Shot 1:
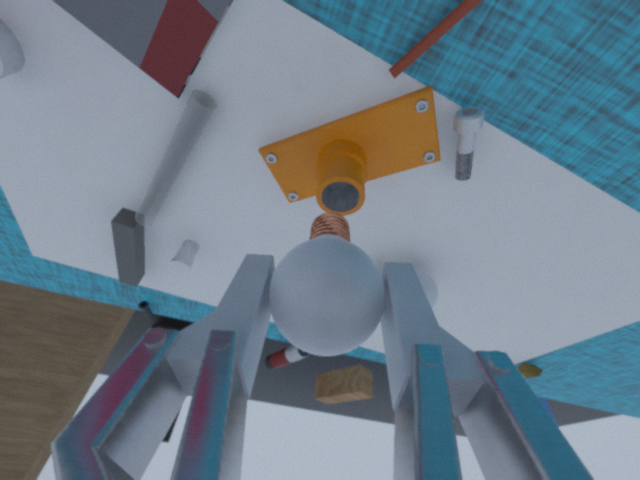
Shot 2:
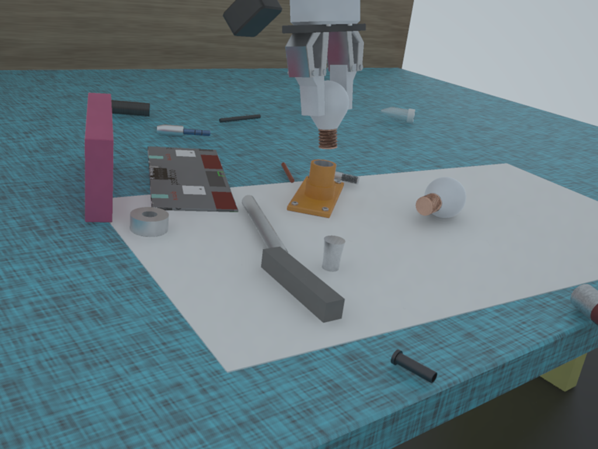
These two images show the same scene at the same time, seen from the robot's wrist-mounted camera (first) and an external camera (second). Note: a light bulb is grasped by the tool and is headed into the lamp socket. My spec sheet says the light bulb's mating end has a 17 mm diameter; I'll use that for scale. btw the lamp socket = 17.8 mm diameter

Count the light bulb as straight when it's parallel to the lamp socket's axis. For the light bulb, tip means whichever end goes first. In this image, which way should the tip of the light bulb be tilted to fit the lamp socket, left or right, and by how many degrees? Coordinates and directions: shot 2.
Left, 8.8 degrees
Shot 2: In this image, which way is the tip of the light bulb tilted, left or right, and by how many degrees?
Right, 8.8 degrees
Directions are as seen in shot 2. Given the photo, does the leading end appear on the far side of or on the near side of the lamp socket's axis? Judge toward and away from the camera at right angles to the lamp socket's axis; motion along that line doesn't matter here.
Near side
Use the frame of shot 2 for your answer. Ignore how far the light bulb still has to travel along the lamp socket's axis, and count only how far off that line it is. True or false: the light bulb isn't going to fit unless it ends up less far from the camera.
False
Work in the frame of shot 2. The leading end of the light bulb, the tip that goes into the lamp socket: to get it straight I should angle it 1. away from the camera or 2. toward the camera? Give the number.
1
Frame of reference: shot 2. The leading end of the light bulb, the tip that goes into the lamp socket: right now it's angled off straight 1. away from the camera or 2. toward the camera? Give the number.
2
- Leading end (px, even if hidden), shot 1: [330, 228]
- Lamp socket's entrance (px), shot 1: [340, 197]
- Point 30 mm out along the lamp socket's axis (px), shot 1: [338, 245]
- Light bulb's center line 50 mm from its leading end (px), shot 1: [325, 323]
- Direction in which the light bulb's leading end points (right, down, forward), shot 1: [0.06, -0.58, 0.81]
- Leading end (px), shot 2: [327, 147]
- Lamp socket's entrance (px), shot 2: [323, 163]
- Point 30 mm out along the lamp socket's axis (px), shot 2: [328, 130]
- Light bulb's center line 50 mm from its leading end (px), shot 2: [327, 88]
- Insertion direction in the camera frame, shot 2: [-0.12, 0.92, 0.38]
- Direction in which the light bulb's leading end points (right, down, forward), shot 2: [0.03, 0.96, 0.29]
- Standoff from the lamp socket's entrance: 16.3 mm
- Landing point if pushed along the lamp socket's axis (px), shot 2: [325, 165]
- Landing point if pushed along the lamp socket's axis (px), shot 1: [332, 204]
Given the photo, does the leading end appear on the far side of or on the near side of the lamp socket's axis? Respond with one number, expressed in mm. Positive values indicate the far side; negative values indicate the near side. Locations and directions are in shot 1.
4.1
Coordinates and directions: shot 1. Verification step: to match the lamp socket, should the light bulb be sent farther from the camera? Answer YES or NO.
NO
